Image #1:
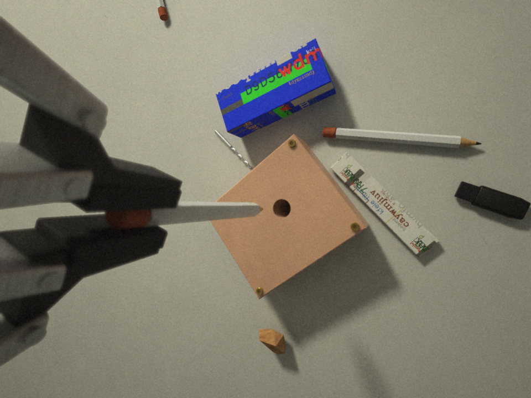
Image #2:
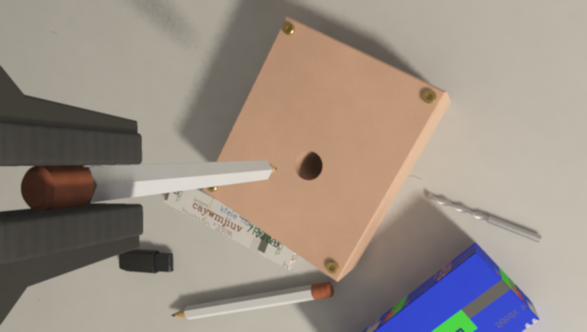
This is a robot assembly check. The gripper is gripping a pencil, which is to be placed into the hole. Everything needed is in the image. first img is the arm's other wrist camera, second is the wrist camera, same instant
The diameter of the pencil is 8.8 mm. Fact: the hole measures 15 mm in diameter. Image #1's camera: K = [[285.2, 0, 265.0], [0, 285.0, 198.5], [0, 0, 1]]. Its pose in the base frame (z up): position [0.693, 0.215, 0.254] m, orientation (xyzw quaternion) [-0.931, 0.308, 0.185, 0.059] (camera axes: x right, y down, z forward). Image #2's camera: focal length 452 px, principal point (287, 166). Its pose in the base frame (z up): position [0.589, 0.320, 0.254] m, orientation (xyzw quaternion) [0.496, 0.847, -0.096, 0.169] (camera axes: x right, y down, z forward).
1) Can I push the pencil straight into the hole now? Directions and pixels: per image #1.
Yes. It's lined up and straight, so slide it straight in.
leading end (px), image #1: (262, 209)
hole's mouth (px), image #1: (281, 208)
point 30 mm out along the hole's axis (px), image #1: (267, 209)
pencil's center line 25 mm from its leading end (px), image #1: (246, 209)
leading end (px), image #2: (276, 168)
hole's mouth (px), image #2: (308, 165)
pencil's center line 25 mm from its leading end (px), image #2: (249, 170)
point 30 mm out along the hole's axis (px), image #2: (286, 165)
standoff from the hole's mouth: 40.7 mm
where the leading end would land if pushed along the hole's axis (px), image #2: (308, 167)
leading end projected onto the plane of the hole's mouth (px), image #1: (282, 207)
